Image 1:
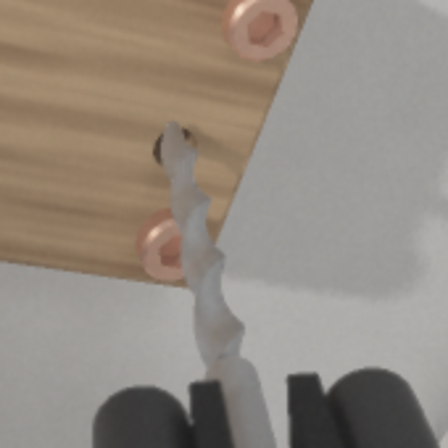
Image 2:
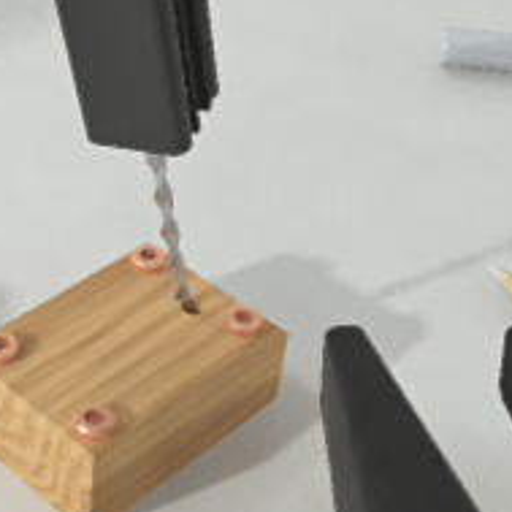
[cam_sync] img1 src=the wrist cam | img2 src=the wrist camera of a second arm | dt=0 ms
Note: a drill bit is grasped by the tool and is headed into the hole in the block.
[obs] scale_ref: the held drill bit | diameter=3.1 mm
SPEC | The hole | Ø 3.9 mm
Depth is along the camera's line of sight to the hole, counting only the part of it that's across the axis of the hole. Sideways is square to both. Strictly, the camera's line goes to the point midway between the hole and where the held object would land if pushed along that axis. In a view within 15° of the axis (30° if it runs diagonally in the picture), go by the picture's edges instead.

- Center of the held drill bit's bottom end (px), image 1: (176, 137)
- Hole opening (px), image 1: (174, 148)
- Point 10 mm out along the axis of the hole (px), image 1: (216, 217)
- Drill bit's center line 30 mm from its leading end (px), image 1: (226, 360)
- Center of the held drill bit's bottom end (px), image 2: (181, 298)
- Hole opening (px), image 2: (192, 307)
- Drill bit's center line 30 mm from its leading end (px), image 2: (157, 168)
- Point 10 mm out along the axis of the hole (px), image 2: (198, 260)
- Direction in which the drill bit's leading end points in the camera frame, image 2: [0.19, 0.64, 0.74]
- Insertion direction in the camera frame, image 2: [-0.03, 0.76, 0.65]
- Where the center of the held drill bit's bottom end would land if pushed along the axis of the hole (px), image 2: (180, 304)
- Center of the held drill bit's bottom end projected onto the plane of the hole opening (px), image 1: (170, 128)
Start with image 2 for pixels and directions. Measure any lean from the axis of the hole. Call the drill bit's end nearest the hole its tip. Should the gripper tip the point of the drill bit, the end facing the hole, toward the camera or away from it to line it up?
Toward the camera
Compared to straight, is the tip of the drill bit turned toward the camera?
No
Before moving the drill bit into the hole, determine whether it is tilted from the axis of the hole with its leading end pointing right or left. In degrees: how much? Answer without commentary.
Right, 11°
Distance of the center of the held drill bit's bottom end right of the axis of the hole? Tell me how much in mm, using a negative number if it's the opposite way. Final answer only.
-2.0
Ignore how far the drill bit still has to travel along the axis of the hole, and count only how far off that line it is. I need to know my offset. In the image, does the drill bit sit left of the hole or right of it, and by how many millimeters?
Left of it, 2.0 mm
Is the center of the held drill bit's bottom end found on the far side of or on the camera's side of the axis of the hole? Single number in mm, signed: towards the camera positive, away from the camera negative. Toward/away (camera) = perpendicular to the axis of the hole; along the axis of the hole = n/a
-0.2
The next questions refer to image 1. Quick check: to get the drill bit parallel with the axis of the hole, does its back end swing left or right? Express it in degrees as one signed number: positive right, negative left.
8
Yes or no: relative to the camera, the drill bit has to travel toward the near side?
No
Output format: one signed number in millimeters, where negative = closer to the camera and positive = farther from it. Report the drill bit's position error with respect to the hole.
-1.9
